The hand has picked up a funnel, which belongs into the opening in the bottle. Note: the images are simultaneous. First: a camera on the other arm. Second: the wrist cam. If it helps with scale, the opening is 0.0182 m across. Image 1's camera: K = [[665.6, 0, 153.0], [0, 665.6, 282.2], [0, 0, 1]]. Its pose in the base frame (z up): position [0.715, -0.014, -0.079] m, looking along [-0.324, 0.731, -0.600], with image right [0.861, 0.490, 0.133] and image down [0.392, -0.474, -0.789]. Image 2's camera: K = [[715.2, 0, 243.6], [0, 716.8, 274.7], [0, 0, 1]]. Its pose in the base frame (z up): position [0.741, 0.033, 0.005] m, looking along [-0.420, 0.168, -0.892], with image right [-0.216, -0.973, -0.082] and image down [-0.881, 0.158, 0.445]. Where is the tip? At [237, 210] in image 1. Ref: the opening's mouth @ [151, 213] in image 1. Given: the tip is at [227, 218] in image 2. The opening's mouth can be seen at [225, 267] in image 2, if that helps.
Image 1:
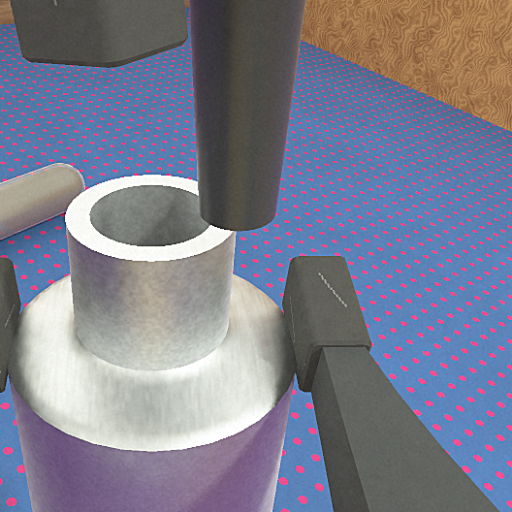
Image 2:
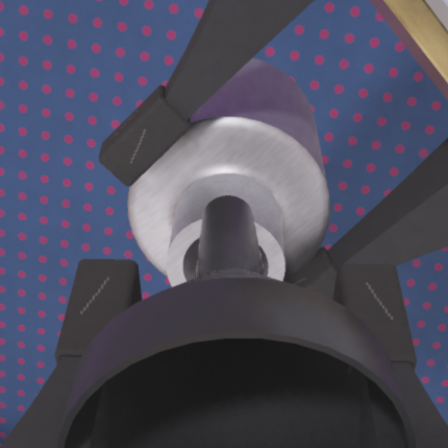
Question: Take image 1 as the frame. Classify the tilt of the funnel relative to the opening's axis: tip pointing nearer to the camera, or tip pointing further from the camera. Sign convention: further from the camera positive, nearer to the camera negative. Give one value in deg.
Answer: 2

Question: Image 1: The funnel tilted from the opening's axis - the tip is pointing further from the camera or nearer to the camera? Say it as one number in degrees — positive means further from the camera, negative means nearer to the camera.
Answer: 2

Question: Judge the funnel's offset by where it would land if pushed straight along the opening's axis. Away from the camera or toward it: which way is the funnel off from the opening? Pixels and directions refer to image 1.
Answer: toward

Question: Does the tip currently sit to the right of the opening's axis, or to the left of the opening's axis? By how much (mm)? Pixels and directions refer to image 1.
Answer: Right, 11.7 mm

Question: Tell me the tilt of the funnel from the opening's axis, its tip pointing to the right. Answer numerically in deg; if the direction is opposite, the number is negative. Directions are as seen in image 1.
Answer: 2
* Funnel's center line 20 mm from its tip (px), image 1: [244, 52]
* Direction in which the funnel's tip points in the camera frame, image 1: [0.04, 0.79, 0.61]
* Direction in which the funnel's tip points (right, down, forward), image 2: [-0.04, -0.55, 0.83]
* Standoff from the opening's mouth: 6.9 mm
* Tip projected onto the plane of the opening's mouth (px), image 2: [229, 201]
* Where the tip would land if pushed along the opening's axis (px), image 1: [233, 255]
